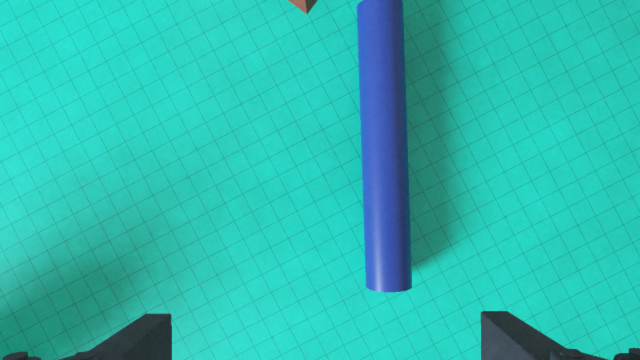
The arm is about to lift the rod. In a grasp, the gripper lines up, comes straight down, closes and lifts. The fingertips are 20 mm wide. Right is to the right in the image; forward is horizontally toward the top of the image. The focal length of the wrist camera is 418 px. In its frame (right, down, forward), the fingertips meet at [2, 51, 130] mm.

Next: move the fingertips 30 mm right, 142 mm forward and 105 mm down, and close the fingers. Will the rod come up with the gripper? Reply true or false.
true
